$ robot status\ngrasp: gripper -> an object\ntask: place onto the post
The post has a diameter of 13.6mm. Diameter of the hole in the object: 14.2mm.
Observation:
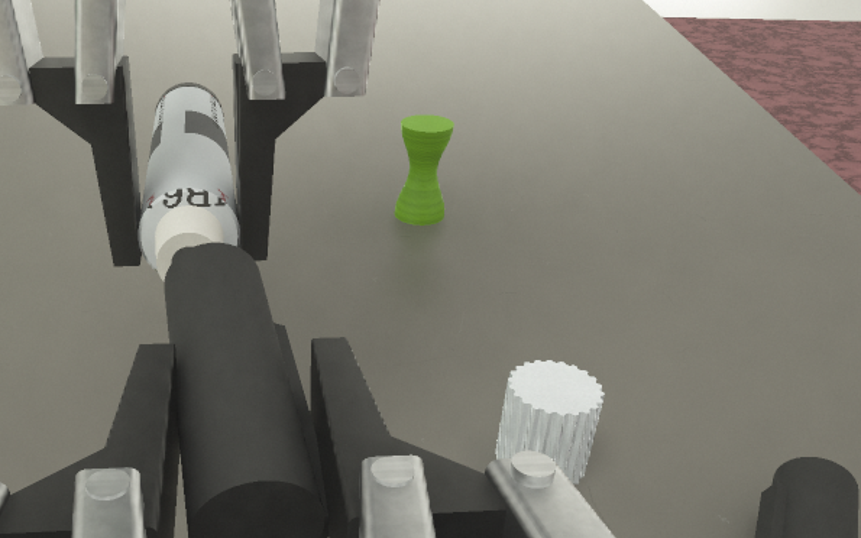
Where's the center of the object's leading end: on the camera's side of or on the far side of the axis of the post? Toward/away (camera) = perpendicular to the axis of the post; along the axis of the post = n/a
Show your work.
Leading end at (212, 283), post at (189, 282)
Gap along the axis ≈ 2.9 mm
Pushed straight on, it lands at (212, 276)
Its miss has a component of 5.6 px towards the camera
Scale that way ≈ 5.17 px/mm
Offset = 5.6 / 5.17 = 1.1 mm
Answer: camera's side
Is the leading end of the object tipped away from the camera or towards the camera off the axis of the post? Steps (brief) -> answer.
If it were straight, the object would be seen about 25° from end-on
It's seen about 34° from end-on
Its tail end leans 34 - 25 = 9° away from the camera, so its leading end points towards the camera
Answer: towards
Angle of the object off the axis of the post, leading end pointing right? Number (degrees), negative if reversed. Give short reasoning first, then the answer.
Leading end at (212, 283)
50 mm back along its center line: (253, 504)
If it were straight, that would be at (223, 459)
The difference has a component of 29.6 px right
At about 8.2 px/mm, that's 29.6 / 8.2 = 3.6 mm
Its tail end leans asin(3.6 / 50) = 4° that way, so its leading end points left
Answer: -4
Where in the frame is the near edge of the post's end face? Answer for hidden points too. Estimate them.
(189, 272)
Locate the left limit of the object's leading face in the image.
(164, 286)
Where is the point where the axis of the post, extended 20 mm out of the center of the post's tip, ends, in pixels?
(189, 336)
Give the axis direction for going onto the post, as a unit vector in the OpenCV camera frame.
[-0.10, -0.46, 0.88]
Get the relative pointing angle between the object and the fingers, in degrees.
11 degrees
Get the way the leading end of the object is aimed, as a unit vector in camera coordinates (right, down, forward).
[-0.17, -0.59, 0.79]
